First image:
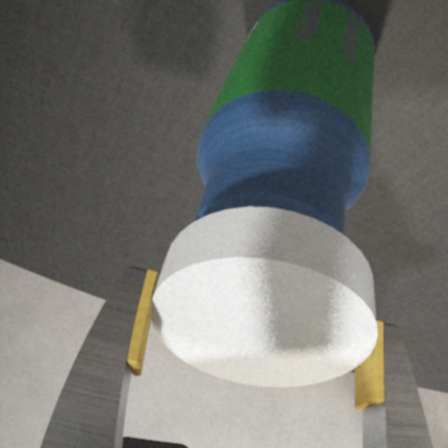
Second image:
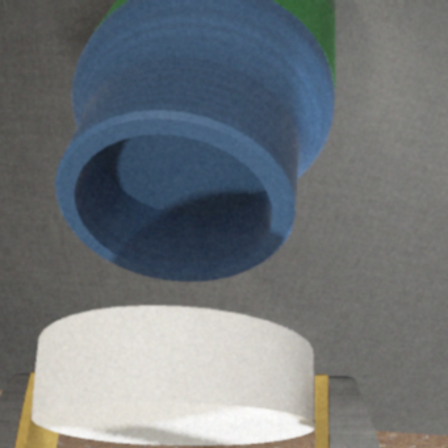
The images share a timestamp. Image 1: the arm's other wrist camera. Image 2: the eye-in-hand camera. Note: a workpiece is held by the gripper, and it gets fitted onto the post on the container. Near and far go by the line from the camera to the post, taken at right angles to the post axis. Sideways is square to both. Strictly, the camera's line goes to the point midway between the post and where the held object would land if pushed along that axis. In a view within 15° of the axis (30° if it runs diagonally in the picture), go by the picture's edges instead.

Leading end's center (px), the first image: (267, 288)
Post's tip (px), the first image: (267, 245)
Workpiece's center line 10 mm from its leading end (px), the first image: (263, 326)
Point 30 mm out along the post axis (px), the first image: (253, 352)
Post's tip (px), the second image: (171, 213)
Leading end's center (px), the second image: (175, 355)
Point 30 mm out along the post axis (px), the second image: (138, 378)
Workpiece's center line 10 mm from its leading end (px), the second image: (173, 414)
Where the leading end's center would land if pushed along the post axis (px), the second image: (190, 262)
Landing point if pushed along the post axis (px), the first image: (278, 217)

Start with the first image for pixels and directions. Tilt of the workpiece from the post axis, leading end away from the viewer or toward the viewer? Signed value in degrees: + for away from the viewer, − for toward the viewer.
11

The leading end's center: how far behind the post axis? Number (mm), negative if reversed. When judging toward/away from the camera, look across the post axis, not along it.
-14

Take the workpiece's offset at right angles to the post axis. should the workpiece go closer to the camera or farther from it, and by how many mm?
farther from the camera, 14 mm

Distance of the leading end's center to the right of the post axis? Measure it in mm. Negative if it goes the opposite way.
2

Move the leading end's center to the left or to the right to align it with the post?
Left
